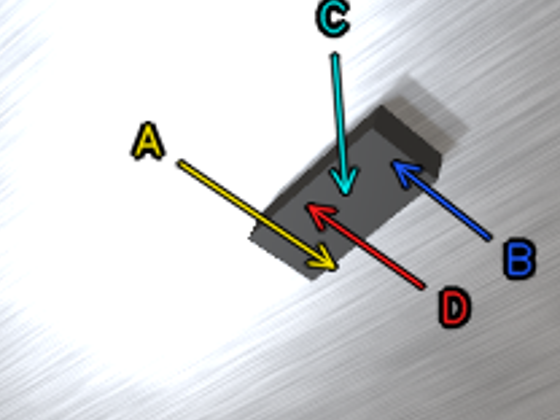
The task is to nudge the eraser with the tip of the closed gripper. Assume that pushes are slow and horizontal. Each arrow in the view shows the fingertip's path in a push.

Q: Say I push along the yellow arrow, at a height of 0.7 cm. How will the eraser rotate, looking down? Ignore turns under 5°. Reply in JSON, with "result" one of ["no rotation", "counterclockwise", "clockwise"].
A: {"result": "counterclockwise"}
